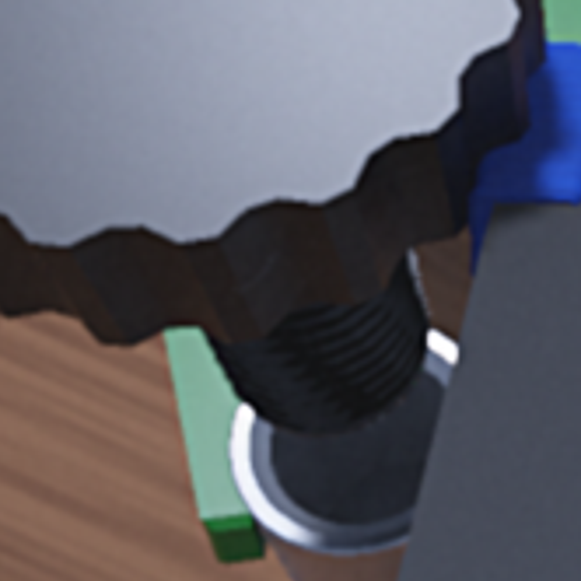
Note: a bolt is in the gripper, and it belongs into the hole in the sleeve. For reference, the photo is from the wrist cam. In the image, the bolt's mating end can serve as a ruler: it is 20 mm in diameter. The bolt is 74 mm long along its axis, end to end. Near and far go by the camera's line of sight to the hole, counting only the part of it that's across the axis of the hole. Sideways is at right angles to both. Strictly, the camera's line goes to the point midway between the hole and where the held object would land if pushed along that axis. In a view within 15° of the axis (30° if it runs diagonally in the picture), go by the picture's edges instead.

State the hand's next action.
It's lined up and straight, so push it straight in.

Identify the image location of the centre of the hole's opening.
(362, 431)

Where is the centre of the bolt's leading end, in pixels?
(331, 349)

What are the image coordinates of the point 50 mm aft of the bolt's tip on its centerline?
(235, 102)

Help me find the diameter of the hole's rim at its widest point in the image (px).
196 px

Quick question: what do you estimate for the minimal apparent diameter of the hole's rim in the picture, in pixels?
166 px

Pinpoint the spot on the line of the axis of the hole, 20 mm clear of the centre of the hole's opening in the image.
(337, 364)

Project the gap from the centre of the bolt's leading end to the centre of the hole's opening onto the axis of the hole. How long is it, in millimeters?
24.1 mm

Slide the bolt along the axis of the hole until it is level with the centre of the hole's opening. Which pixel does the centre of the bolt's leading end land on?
(362, 431)
